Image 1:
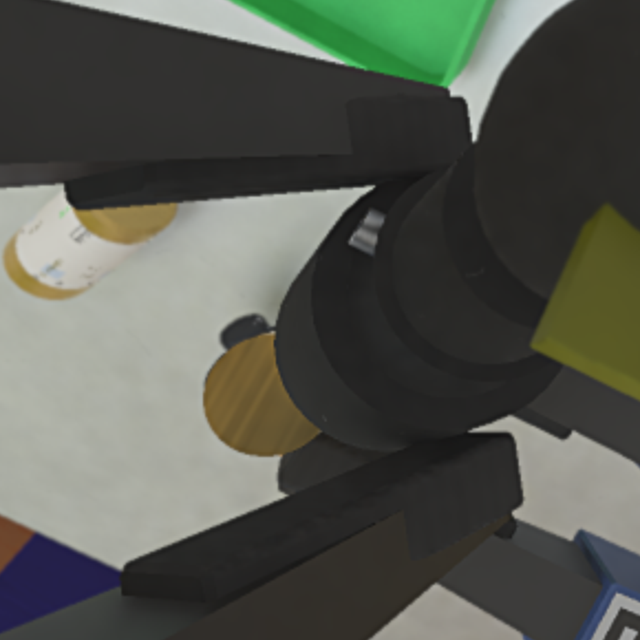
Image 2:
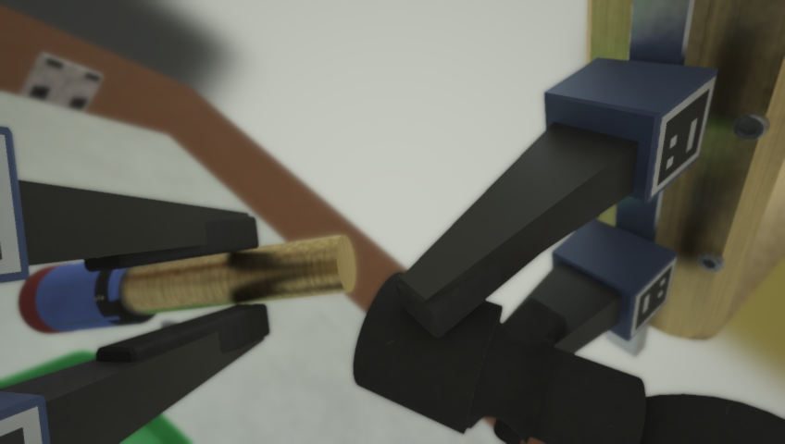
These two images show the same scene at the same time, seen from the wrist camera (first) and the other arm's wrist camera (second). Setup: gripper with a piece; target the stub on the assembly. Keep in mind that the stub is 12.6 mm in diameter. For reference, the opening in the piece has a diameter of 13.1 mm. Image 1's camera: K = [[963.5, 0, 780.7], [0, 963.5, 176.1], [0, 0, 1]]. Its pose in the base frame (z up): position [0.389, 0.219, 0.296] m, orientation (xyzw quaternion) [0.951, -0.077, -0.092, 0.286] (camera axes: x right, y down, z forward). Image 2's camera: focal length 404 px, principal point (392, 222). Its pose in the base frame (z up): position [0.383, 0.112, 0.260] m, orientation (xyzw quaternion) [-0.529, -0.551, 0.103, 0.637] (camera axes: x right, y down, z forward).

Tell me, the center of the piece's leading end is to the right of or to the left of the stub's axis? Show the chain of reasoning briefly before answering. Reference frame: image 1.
Leading end at (398, 336), stub at (270, 395)
Gap along the axis ≈ 7.9 mm
Pushed straight on, it lands at (408, 330)
Its miss has a component of 135.7 px to the right
Scale that way ≈ 10.18 px/mm
Offset = 135.7 / 10.18 = 13.3 mm
=> right
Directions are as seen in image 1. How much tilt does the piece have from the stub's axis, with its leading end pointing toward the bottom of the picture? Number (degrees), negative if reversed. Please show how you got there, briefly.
Leading end at (398, 336)
50 mm back along its center line: (602, 187)
If it were straight, that would be at (260, 421)
The difference has a component of 225.0 px toward the top of the picture
At about 18.24 px/mm, that's 225.0 / 18.24 = 12.3 mm
Its tail end leans asin(12.3 / 50) = 14° that way, so its leading end points toward the bottom of the picture
=> 14
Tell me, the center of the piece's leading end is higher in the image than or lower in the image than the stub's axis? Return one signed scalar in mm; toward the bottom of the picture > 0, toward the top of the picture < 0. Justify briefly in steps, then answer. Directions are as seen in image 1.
Leading end at (398, 336), stub at (270, 395)
Gap along the axis ≈ 7.9 mm
Pushed straight on, it lands at (408, 330)
Its miss has a component of 61.5 px toward the top of the picture
Scale that way ≈ 9.53 px/mm
Offset = 61.5 / 9.53 = 6.5 mm
=> -6.5
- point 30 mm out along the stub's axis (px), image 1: (162, 453)
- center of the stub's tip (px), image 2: (347, 263)
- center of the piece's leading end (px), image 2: (381, 327)
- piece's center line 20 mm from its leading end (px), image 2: (484, 368)
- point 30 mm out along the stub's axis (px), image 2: (489, 245)
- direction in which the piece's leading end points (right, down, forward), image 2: [-0.90, -0.26, 0.35]
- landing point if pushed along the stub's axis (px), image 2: (342, 330)
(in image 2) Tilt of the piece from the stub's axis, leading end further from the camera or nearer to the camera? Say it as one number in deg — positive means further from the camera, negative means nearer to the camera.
7
